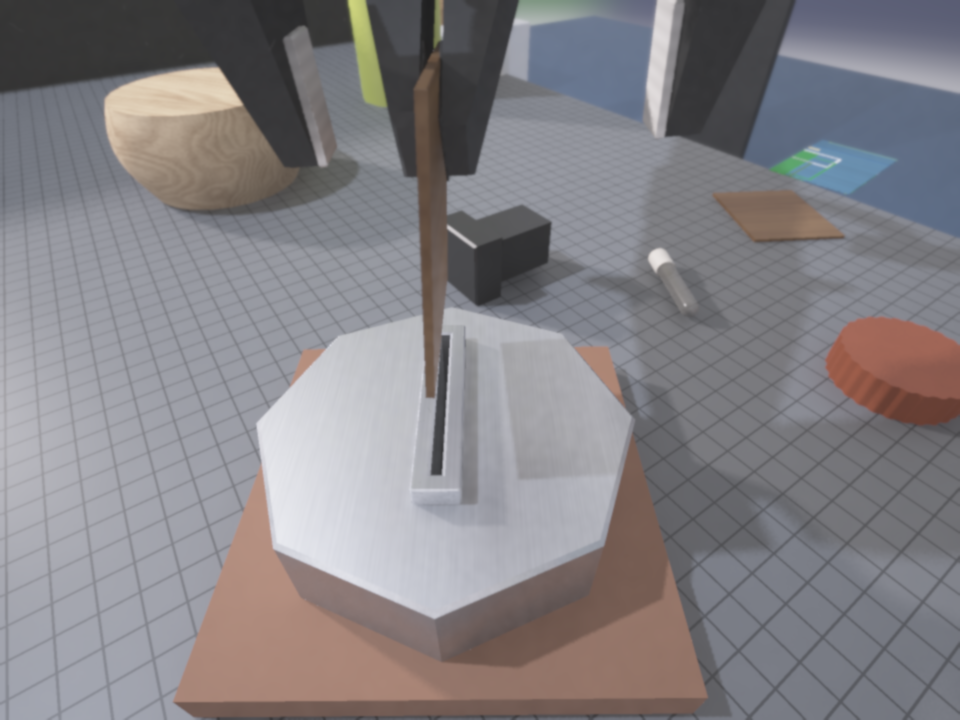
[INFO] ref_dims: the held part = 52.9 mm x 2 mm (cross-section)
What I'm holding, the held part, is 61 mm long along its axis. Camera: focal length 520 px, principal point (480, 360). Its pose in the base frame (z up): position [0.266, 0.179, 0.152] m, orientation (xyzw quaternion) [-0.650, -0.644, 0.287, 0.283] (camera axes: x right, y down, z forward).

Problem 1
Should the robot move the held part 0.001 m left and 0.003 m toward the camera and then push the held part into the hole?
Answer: Not yet. Swing the held part's top 3° left and 4° toward the camera, pivoting on its lower end. Then make that move, and push it straight in.
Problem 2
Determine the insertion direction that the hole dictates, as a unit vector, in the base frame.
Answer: [0.00, 0.00, -1.00]
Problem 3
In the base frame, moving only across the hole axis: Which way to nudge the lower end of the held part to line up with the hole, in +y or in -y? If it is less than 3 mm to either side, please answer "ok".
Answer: ok
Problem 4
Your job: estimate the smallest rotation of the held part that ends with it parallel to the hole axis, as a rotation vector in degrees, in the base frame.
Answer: [3, 4, 0]
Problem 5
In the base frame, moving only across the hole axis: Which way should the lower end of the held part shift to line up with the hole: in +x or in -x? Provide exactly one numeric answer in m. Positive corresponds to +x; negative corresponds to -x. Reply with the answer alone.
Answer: 0.003
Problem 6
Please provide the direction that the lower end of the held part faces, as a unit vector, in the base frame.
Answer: [0.08, -0.04, -1.00]
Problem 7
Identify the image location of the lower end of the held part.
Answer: (438, 330)
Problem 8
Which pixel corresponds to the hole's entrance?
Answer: (441, 394)
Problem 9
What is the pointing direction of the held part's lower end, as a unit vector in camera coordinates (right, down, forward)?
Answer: [-0.04, 0.79, 0.61]
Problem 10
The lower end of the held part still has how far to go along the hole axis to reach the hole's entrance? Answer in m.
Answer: 0.021 m
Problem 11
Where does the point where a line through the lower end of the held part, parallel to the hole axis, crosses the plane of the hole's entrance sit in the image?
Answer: (442, 387)
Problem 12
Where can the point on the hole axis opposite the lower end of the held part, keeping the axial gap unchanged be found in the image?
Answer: (436, 336)
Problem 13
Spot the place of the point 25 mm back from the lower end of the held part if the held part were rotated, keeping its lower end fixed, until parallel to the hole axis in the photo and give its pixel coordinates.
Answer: (431, 244)
